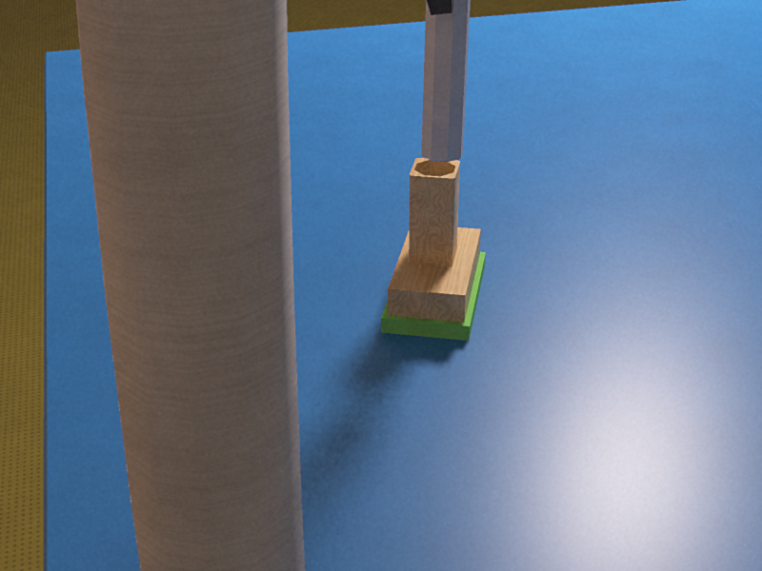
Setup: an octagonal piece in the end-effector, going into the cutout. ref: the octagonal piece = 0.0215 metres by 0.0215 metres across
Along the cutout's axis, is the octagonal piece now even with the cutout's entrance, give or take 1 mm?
no

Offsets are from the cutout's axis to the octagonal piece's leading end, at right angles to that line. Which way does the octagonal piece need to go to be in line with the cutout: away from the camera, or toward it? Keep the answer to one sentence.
It needs to go away from the camera.

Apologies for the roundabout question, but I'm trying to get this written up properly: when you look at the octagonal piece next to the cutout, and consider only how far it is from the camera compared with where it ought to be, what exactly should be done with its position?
Move it farther from the camera

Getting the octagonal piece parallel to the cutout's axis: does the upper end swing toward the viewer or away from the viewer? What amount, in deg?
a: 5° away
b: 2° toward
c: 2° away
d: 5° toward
d

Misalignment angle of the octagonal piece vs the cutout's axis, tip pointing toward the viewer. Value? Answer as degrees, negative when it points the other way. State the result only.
5
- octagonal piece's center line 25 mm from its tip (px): (443, 111)

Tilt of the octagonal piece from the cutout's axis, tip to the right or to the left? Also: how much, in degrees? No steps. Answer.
1° left
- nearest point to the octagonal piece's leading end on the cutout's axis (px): (435, 145)
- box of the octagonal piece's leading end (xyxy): [423, 149, 461, 161]
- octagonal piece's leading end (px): (442, 155)
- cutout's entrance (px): (435, 167)
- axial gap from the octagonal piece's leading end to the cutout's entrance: 13.4 mm
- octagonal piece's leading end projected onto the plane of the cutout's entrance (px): (441, 178)
